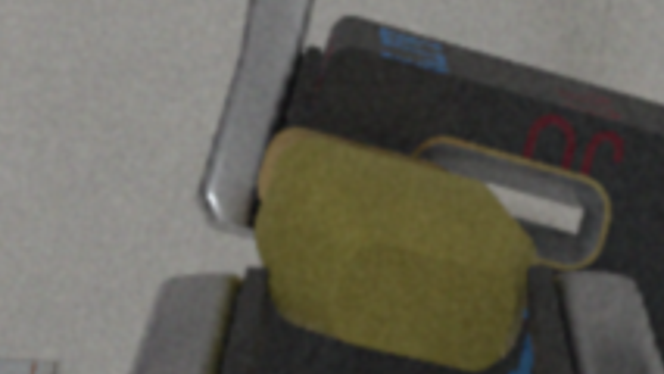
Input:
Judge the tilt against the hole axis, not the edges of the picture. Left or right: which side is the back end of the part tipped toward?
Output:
Right
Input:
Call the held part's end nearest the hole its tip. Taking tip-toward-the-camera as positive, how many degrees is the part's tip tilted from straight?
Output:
5 degrees
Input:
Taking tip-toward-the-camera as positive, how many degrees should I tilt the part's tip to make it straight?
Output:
-5 degrees
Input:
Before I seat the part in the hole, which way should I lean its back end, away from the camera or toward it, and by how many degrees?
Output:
Toward the camera, by 5 degrees.
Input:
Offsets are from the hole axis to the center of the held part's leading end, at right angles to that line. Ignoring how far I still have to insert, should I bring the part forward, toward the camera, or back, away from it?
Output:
I should bring it back.
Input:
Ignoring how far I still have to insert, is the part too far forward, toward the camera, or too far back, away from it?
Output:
It's too far forward.
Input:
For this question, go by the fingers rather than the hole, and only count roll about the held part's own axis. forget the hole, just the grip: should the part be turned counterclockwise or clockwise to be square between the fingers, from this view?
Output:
counterclockwise
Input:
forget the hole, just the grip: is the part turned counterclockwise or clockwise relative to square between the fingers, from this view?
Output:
clockwise
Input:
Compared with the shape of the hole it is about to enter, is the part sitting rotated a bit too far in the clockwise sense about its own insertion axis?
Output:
Yes
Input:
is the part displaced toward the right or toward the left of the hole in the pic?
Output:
toward the left
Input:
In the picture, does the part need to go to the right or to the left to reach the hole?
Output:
It needs to go to the right.
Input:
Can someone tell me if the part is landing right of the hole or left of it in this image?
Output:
It's landing left of it.
